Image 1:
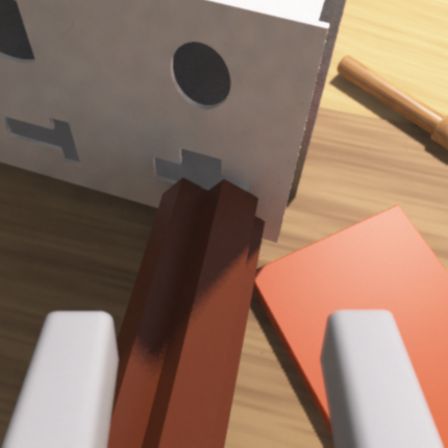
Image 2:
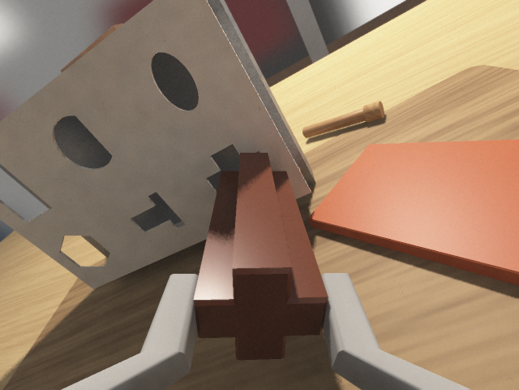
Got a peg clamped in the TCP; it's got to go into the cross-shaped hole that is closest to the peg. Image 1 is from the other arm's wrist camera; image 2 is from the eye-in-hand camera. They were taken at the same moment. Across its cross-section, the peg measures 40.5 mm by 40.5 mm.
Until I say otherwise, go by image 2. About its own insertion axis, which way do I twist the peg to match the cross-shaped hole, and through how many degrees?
Counterclockwise, through 30.3 degrees.

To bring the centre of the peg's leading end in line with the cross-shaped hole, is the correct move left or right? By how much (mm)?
left, 10.5 mm

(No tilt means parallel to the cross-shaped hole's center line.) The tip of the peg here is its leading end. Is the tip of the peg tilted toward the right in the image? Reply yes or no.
no

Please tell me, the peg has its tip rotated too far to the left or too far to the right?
Too far to the left.

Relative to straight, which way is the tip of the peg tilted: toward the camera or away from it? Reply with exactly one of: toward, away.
away

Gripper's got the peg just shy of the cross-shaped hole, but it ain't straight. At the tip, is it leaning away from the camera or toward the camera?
Away

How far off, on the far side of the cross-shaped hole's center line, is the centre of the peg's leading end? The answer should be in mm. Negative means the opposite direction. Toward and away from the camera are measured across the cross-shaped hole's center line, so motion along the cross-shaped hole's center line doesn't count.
0.9
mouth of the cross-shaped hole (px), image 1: (200, 180)
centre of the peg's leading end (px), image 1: (214, 205)
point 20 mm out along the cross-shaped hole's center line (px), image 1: (184, 222)
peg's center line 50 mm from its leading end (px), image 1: (186, 319)
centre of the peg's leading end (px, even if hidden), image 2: (253, 182)
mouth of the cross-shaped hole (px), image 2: (238, 175)
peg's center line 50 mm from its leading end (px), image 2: (256, 225)
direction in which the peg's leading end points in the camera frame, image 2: [-0.04, -0.45, 0.89]
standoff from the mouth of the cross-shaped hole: 5.3 mm
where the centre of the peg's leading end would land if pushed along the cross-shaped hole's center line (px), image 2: (254, 178)
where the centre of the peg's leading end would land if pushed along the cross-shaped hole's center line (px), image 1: (218, 194)
